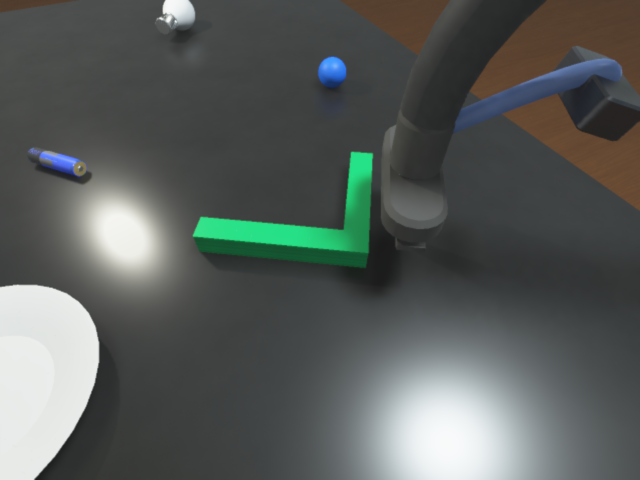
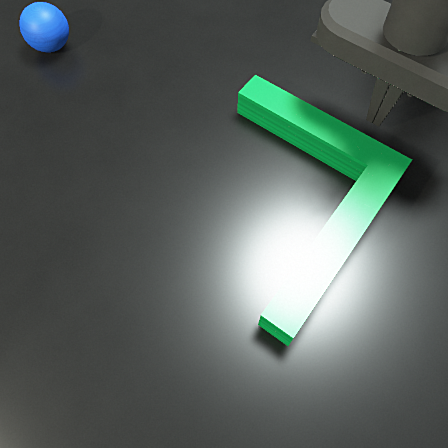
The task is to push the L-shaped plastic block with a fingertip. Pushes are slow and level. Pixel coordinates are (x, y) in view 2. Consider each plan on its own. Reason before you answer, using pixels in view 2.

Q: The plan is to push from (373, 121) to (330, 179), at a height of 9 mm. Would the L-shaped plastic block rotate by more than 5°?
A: Center of mass: (324, 188)
The line of the push goes through the center of mass.
That leaves almost no lever to turn it.
Answer: No.

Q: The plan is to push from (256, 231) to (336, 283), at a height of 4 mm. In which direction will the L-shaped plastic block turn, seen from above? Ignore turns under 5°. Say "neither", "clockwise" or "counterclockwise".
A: Center of mass: (324, 188)
Looking along the push, its line passes 55 mm right of the center of mass.
Pushing on the right turns it counterclockwise.
Answer: counterclockwise
